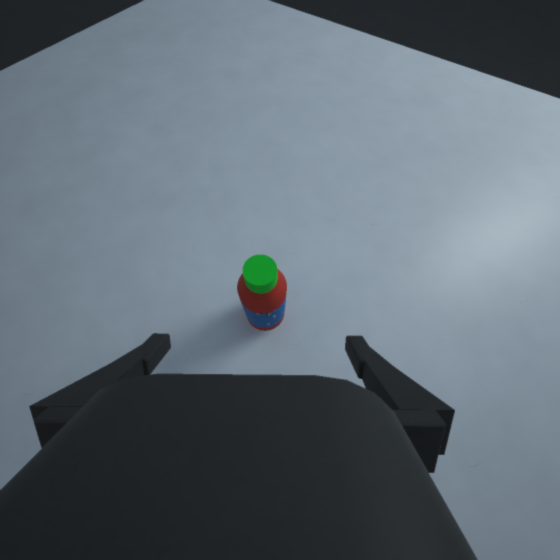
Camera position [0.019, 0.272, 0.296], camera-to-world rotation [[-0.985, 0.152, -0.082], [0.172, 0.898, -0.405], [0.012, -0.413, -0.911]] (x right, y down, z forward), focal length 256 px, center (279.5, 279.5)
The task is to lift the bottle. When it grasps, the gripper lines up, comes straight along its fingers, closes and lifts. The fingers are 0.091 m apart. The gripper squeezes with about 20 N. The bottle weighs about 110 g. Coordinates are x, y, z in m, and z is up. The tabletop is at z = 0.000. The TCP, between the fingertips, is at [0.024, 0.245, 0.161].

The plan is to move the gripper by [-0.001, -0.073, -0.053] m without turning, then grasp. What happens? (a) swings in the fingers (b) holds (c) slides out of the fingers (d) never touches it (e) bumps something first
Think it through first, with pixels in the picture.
Open fingertips: [196, 265] and [306, 266]
Their height above the table: 0.108 m
Way in: clear.
The fingers overlap it by 0.009 m from their tips.
Width at the pads: 0.027 m
Once gripped, the pads press on it head-on.
Weight: about 110 g
Center of mass: [263, 297]
The pads can hold that.
Answer: b
